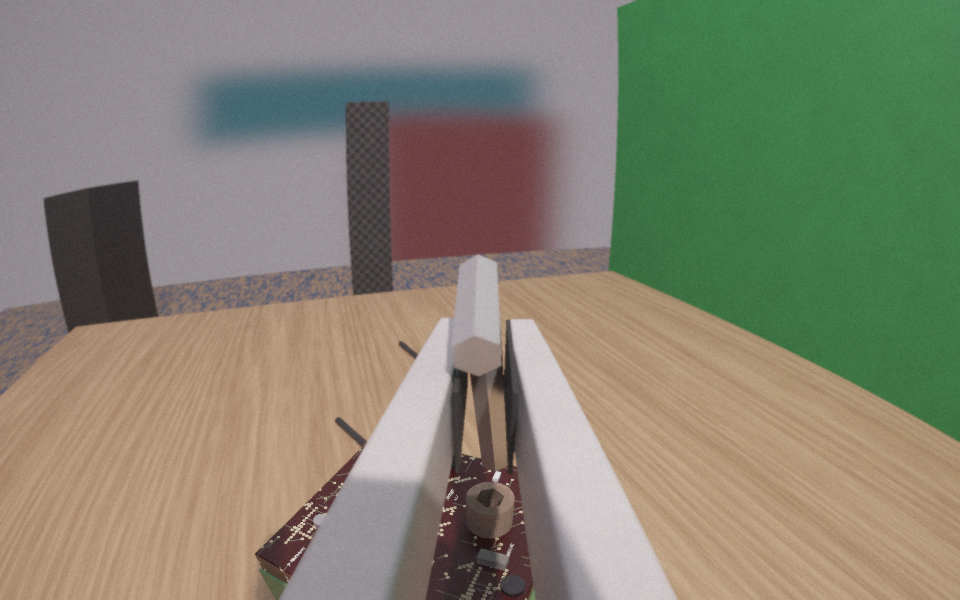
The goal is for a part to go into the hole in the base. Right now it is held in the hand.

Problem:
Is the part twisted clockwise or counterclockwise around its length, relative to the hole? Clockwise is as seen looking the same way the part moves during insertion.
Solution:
counterclockwise
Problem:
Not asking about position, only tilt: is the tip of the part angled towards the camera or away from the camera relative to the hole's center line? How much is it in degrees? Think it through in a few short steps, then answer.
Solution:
If it were straight, the part would be seen about 50° from end-on
It's seen about 34° from end-on
Its tail end leans 50 - 34 = 16° towards the camera, so its tip points away from the camera
=> away, 16°
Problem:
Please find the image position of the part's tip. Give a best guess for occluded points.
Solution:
(495, 460)
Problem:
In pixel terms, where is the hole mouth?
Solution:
(490, 497)
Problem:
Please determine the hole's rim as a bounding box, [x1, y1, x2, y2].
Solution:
[476, 488, 503, 506]
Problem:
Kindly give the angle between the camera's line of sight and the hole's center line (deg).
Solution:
45°
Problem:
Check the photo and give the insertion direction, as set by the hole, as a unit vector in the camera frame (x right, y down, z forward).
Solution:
[-0.01, 0.95, 0.32]
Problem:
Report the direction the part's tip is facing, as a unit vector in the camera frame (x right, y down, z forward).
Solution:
[0.08, 0.82, 0.56]
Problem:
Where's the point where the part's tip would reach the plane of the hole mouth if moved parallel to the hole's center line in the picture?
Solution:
(493, 498)
